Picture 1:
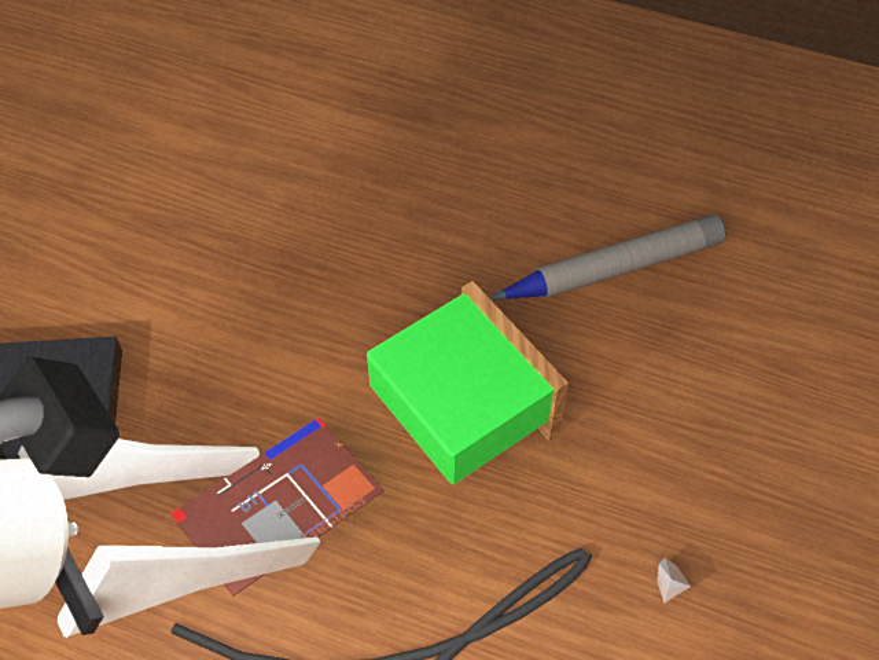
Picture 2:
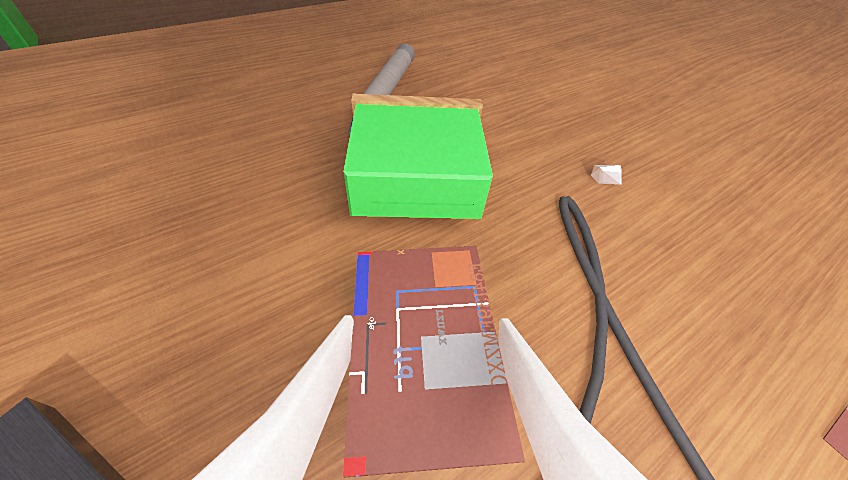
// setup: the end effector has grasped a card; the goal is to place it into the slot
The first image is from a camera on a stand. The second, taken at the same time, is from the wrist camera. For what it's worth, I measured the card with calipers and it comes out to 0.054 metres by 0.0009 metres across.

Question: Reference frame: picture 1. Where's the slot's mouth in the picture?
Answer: [411, 426]
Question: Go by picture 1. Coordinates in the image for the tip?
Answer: [350, 453]
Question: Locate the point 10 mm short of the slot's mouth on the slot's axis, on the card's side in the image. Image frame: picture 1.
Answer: [395, 436]
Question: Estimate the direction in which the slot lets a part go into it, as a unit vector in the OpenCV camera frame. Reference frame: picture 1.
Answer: [0.81, -0.50, 0.32]
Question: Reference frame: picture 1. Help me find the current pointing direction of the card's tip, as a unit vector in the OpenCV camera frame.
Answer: [0.78, -0.50, 0.38]
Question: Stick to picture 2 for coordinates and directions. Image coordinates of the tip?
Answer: [417, 249]
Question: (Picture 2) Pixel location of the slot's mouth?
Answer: [422, 203]
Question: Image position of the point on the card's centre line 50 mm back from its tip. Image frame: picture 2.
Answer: [425, 353]
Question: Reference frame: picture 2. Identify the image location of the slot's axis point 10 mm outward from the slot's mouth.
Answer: [422, 217]
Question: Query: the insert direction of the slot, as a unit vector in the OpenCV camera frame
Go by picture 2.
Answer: [-0.02, -0.77, 0.64]
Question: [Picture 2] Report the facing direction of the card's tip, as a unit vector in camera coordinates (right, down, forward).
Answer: [-0.07, -0.74, 0.67]
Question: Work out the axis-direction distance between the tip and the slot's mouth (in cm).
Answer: 3.4 cm
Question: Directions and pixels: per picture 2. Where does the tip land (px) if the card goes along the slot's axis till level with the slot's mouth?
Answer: [416, 196]
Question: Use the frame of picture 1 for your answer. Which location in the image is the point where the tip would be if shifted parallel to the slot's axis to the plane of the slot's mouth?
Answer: [407, 417]
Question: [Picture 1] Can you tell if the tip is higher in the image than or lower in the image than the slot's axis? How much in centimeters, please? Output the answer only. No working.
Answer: Higher, 0.5 cm
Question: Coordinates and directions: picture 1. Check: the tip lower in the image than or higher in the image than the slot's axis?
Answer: Higher
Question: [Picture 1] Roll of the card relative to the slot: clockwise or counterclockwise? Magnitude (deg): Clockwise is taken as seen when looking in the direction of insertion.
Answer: Counterclockwise, 3 deg
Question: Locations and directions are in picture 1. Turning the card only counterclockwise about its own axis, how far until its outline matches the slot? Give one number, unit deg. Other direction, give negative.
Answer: -3
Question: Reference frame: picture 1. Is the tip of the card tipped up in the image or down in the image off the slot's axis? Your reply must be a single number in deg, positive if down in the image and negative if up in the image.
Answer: -1
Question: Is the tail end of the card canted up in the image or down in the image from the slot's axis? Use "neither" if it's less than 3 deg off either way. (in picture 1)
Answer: neither
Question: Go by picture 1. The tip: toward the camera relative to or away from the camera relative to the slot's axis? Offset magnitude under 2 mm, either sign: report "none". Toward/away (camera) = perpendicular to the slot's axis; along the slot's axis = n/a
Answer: Toward
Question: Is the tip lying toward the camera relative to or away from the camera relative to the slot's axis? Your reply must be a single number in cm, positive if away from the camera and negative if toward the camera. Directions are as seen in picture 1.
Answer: -0.3
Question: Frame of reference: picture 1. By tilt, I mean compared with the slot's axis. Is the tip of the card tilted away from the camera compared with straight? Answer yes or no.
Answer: yes
